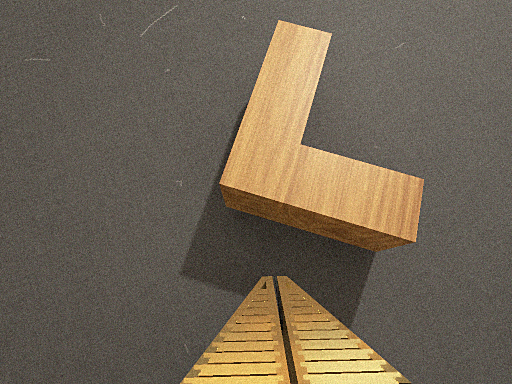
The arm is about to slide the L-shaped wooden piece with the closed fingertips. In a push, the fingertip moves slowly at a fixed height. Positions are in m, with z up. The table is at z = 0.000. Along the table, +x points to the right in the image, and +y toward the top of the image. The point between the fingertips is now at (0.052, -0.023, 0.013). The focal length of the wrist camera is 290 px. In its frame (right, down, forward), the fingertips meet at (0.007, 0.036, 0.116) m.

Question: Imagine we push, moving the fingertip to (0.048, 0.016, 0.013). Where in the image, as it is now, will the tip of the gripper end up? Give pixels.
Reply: (265, 191)

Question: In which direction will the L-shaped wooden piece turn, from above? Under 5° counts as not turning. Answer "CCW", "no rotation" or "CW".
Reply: CW
